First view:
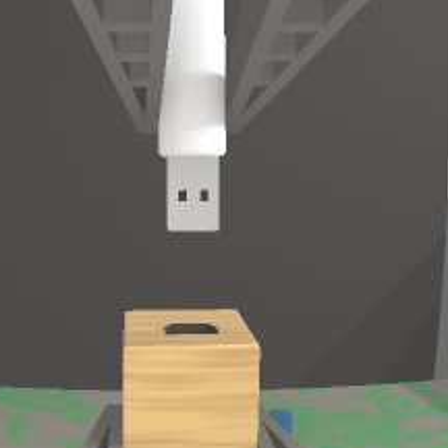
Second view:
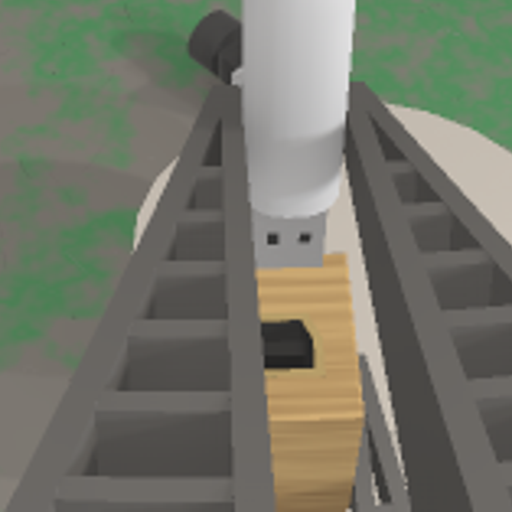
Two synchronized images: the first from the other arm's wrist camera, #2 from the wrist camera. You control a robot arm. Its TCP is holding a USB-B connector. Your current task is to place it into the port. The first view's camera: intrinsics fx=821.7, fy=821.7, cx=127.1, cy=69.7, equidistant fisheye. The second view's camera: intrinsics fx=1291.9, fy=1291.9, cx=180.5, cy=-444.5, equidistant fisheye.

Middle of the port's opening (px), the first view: (190, 328)
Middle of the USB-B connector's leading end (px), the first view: (191, 229)
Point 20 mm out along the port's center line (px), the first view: (191, 206)
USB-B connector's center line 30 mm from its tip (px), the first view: (191, 45)
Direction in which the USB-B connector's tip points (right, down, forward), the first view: [0.00, 1.00, -0.09]
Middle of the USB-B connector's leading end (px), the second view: (285, 245)
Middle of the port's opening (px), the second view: (278, 344)
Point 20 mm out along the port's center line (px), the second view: (284, 245)
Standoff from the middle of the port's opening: 16.0 mm
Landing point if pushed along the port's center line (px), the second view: (280, 324)
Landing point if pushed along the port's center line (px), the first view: (191, 324)

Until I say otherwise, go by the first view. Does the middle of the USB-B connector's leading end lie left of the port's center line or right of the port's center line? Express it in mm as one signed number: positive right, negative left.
0.1

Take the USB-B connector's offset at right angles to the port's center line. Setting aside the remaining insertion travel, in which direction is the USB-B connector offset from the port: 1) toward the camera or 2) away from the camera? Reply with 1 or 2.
2

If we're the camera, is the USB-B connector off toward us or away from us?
away from us
